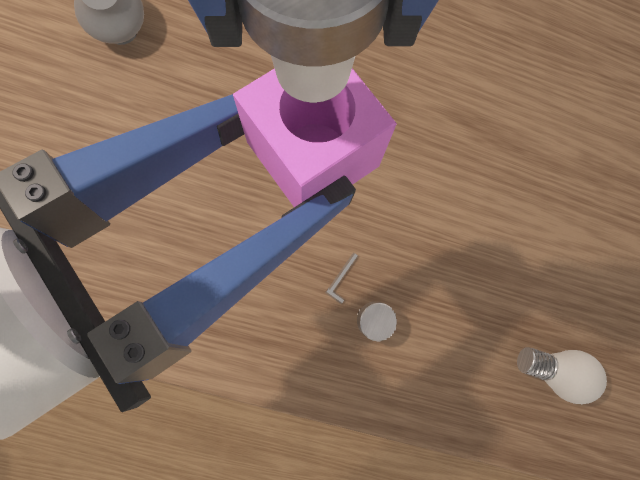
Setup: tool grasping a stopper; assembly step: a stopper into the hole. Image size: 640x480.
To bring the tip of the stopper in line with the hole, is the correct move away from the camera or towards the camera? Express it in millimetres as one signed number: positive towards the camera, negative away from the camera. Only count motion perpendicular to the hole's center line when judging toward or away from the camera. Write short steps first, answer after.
Tip at [313, 69], hole at [317, 107]
Gap along the axis ≈ 21.5 mm
Pushed straight in, it lands at [312, 108]
Its miss has a component of 1.1 px towards the camera
Scale that way ≈ 2.81 px/mm
Offset = 1.1 / 2.81 = 0.4 mm
Final answer: -0.4
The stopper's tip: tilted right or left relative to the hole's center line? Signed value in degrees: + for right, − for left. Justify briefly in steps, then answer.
Tip at [313, 69]
20 mm back along its center line: [313, 17]
If it were straight, that would be at [314, 20]
The difference has a component of 1.0 px left
At about 4.23 px/mm, that's 1.0 / 4.23 = 0.2 mm
Its tail end leans asin(0.2 / 20) = 1° that way, so its tip points right
Final answer: 1
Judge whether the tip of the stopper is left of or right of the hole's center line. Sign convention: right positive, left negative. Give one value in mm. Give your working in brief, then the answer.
Tip at [313, 69], hole at [317, 107]
Gap along the axis ≈ 21.5 mm
Pushed straight in, it lands at [312, 108]
Its miss has a component of 5.3 px left
Scale that way ≈ 3.08 px/mm
Offset = 5.3 / 3.08 = 1.7 mm
Final answer: -1.7
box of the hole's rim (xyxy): [279, 73, 355, 142]
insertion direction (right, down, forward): [-0.03, 0.22, 0.98]
